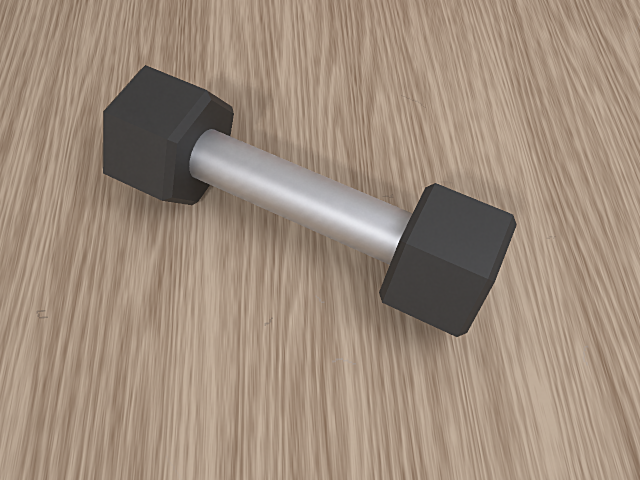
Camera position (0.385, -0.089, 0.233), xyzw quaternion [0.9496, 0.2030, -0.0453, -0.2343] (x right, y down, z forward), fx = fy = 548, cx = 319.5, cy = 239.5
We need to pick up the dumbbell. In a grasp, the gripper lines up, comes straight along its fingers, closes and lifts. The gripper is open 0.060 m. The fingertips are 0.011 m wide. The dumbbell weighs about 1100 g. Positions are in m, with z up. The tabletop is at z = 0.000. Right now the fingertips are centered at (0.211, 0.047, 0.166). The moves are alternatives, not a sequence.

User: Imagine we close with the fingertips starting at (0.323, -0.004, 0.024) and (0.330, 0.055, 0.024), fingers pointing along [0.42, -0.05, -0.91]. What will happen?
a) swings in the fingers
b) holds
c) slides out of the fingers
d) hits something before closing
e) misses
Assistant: b

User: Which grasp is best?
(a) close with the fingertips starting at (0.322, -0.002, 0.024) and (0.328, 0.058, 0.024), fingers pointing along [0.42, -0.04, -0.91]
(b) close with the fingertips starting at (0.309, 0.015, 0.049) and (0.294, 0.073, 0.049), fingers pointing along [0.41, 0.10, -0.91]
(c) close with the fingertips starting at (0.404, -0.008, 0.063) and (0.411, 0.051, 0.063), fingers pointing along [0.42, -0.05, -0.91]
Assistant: (a)

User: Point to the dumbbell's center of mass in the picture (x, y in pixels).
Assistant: (300, 195)
